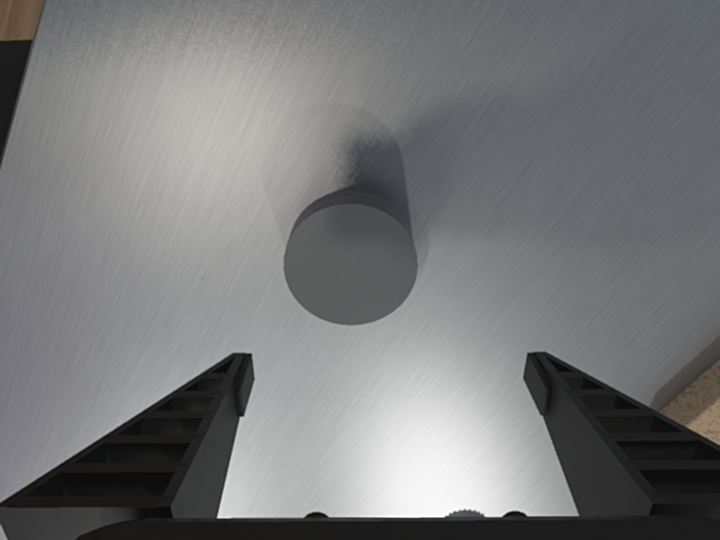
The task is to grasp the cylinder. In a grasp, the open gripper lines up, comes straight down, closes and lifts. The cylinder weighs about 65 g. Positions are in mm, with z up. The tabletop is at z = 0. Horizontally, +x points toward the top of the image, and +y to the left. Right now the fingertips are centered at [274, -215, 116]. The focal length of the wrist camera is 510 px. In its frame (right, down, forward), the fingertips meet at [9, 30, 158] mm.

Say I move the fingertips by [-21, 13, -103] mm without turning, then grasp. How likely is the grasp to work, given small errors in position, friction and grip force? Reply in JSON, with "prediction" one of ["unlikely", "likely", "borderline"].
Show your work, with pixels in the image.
Open fingertips: [268, 278] and [433, 278]
Their height above the table: 13 mm
Way in: clear.
The fingers overlap it by 8 mm from their tips.
Width at the pads: 64 mm
Once gripped, the pads press on it about 10° from head-on.
Weight: about 65 g
Center of mass: [350, 258], 10 mm horizontally from the middle of where it's gripped
The pads can hold that.
Answer: {"prediction": "likely"}
